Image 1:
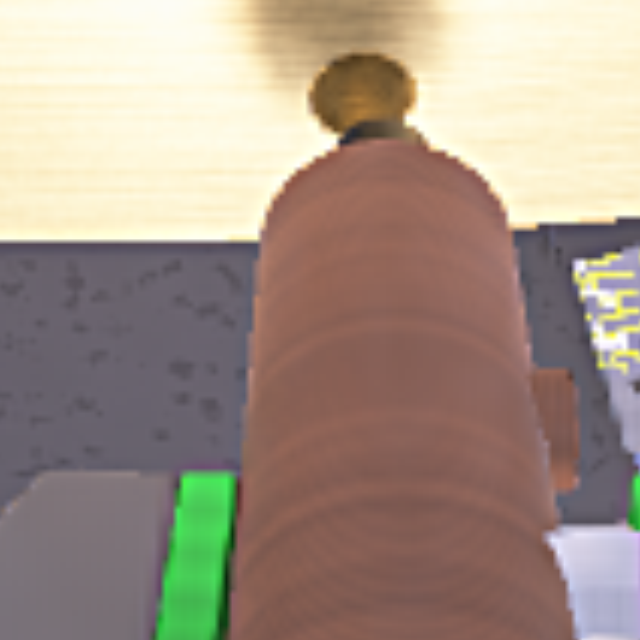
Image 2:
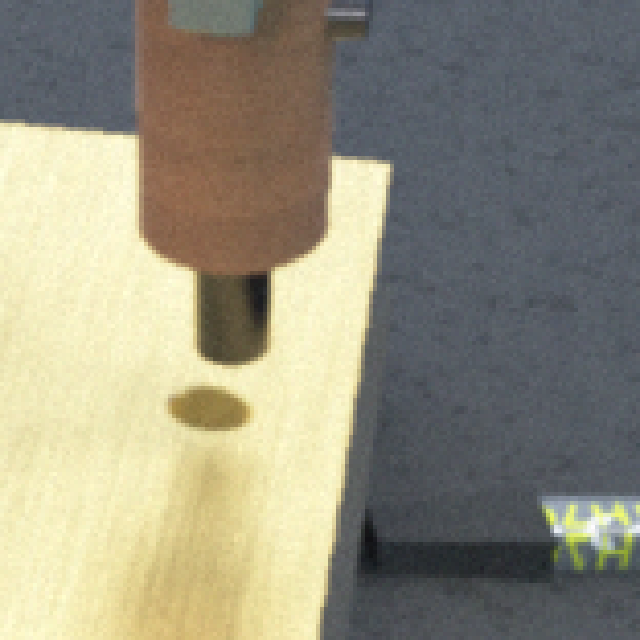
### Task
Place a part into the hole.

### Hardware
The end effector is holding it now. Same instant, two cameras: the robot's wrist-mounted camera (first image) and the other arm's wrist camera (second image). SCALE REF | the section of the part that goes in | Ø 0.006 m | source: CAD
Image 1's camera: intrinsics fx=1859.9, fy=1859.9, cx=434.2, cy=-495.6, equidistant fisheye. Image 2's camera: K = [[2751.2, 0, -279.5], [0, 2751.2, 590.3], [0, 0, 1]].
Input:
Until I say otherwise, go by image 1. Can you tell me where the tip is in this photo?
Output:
(382, 157)

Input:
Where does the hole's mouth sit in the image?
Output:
(363, 99)

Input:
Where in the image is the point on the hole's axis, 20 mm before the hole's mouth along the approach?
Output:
(400, 287)

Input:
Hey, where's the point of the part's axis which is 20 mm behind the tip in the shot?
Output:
(389, 339)

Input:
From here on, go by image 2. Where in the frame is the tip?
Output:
(232, 345)

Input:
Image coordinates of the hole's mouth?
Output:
(210, 407)

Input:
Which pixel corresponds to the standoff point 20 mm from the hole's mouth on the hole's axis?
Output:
(236, 171)

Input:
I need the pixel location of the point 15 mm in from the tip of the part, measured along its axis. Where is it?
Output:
(234, 174)

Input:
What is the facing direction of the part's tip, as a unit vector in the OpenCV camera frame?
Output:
[0.11, 0.78, 0.62]

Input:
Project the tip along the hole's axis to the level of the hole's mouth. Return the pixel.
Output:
(225, 404)

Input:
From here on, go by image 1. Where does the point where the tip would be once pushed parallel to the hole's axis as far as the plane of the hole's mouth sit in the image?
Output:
(373, 113)

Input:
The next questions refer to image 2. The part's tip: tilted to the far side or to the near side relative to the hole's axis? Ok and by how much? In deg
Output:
5° to the far side

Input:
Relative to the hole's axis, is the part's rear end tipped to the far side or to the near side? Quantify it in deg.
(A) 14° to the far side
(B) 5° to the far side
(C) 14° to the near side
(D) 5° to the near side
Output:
D

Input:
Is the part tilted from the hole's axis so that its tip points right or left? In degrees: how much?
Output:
5° right

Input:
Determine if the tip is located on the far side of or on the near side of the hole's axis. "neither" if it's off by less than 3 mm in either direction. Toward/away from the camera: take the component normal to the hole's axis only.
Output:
neither

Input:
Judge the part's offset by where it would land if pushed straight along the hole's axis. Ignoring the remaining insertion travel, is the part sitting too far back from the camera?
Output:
Yes.

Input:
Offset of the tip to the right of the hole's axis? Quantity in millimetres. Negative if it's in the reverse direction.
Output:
+1.1

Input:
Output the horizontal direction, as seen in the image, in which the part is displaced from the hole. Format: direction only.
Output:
right
